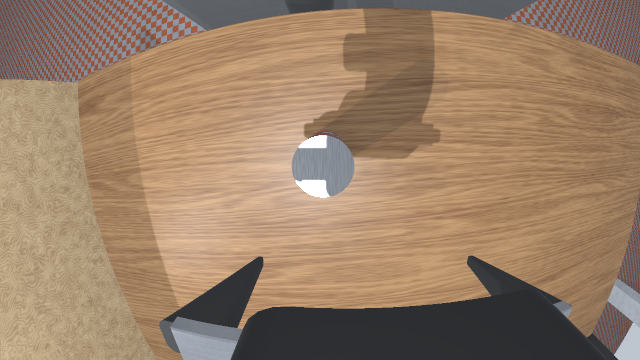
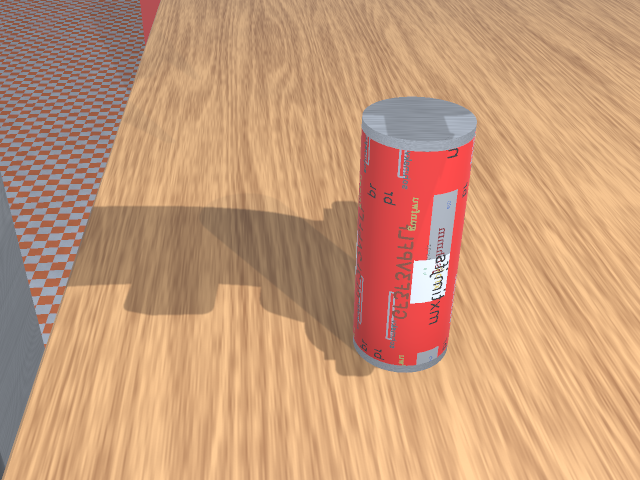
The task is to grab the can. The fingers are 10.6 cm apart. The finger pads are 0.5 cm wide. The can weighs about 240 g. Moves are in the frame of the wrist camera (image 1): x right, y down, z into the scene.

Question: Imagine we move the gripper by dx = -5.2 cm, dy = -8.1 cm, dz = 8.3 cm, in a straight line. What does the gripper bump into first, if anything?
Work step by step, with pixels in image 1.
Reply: Path of the gripper's tip: (371, 264) to (285, 129)
Height above the table: 24.1 cm to 14.5 cm
Nothing is in the way.
Answer: Nothing

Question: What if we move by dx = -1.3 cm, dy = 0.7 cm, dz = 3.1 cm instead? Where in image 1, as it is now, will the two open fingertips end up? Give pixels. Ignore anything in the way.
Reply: (253, 256) and (423, 259)

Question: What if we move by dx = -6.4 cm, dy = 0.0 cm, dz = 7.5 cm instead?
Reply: (207, 229) and (338, 236)

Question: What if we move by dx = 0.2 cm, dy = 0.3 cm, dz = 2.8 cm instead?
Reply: (275, 251) and (447, 251)

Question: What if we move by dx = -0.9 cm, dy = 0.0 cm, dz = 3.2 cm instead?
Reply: (259, 244) and (429, 247)

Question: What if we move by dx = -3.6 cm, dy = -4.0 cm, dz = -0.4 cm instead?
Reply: (190, 179) and (411, 184)

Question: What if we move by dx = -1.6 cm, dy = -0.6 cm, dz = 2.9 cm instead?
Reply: (247, 236) and (421, 239)

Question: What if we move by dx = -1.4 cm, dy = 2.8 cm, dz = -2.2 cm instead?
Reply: (228, 328) and (456, 329)

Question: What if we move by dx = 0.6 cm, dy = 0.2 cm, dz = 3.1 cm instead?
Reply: (283, 250) and (450, 249)
